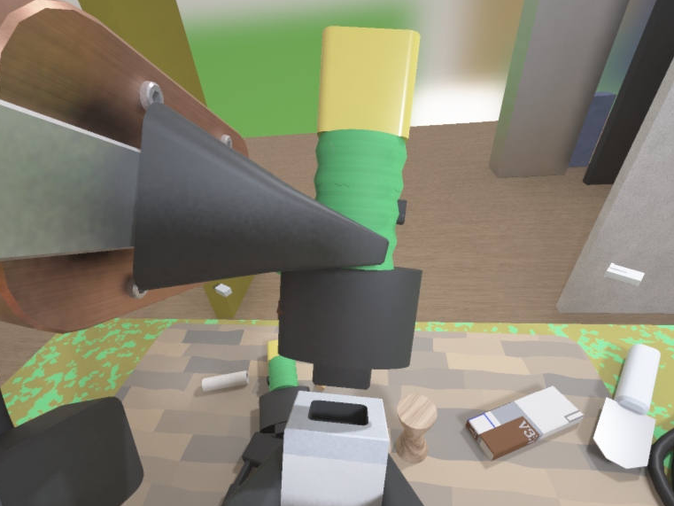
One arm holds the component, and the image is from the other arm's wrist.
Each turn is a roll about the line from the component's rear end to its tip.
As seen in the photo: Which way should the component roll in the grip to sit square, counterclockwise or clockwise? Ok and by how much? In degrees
0 deg
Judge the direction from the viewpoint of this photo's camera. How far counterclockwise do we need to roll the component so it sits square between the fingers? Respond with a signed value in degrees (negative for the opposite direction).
0
